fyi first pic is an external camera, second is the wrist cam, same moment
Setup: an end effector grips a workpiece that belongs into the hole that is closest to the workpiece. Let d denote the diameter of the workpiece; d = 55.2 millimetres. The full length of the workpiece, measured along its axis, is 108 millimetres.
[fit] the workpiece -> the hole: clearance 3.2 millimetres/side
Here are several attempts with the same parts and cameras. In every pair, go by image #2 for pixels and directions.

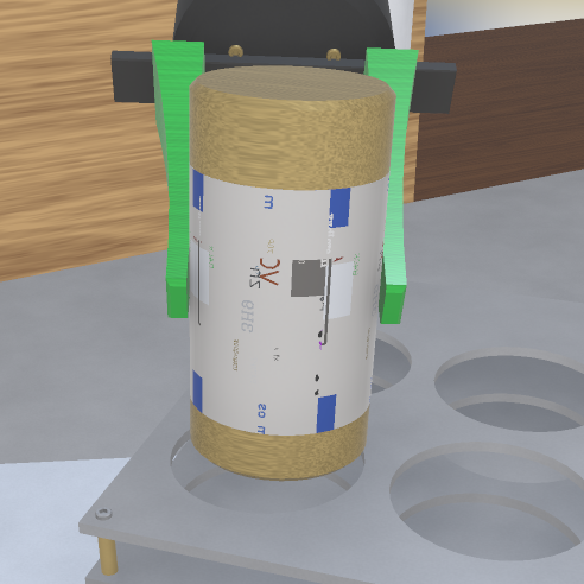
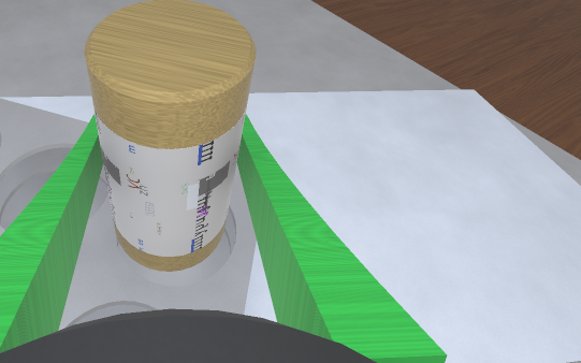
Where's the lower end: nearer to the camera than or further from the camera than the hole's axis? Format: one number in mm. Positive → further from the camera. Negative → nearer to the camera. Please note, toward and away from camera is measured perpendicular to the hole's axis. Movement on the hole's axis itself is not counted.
0
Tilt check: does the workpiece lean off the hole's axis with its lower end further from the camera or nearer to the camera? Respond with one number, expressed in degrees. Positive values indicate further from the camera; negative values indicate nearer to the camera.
+4
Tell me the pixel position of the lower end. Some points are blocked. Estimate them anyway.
(170, 216)
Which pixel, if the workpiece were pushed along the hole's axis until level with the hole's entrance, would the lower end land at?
(169, 223)

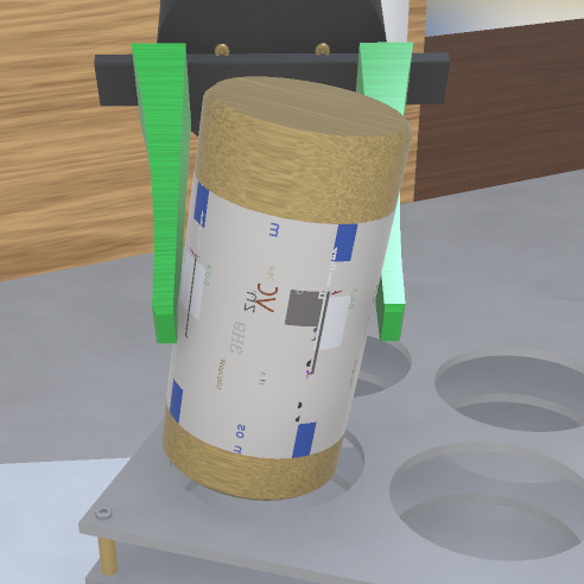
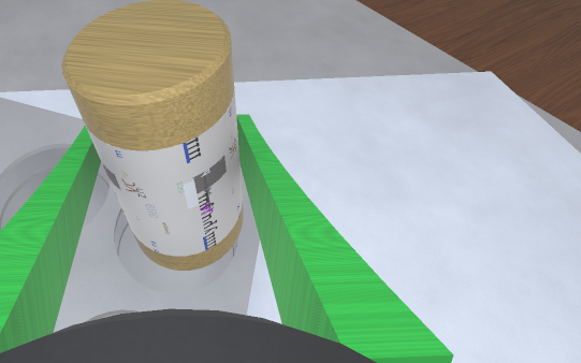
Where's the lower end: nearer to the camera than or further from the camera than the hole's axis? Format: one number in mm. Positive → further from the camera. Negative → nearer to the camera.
+4
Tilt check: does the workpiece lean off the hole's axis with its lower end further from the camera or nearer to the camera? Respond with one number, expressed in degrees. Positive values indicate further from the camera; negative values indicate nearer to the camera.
+1
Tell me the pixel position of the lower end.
(188, 215)
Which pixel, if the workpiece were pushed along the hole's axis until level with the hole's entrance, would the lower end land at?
(187, 219)
